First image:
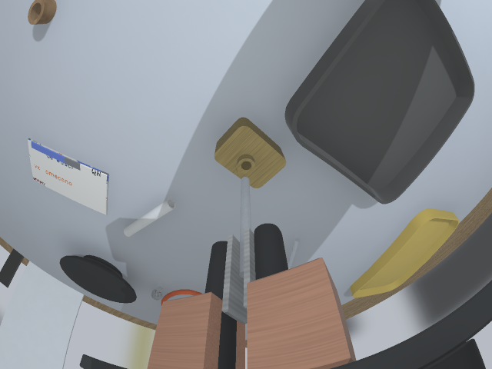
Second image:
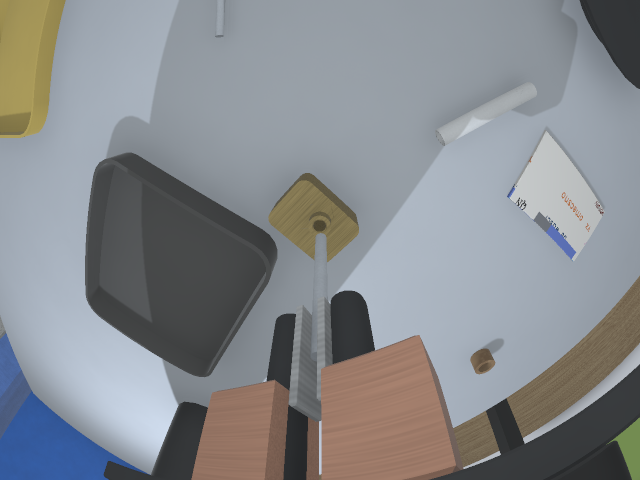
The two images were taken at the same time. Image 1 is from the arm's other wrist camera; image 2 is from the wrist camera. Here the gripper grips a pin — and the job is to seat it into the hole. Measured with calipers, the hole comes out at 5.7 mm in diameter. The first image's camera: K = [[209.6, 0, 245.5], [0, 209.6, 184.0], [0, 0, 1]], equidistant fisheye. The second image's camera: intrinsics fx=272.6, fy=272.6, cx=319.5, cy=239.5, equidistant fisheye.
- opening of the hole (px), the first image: (246, 166)
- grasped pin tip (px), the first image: (245, 180)
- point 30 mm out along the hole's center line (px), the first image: (249, 200)
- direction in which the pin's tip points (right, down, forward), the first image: [-0.01, -0.53, 0.85]
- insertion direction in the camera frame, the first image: [-0.05, -0.58, 0.81]
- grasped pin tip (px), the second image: (320, 237)
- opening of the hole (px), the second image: (319, 226)
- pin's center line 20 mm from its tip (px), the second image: (320, 267)
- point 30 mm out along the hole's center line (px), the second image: (315, 260)
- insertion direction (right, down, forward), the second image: [0.05, -0.44, 0.90]
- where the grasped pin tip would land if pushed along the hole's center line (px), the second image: (322, 225)
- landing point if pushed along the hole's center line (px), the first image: (244, 167)
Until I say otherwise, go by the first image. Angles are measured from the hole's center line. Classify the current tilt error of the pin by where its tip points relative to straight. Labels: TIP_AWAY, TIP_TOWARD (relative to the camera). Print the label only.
TIP_AWAY
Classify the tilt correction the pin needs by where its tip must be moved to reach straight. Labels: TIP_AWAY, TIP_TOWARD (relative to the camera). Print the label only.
TIP_TOWARD
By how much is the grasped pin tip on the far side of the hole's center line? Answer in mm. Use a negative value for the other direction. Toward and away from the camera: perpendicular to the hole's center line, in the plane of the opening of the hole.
0.5
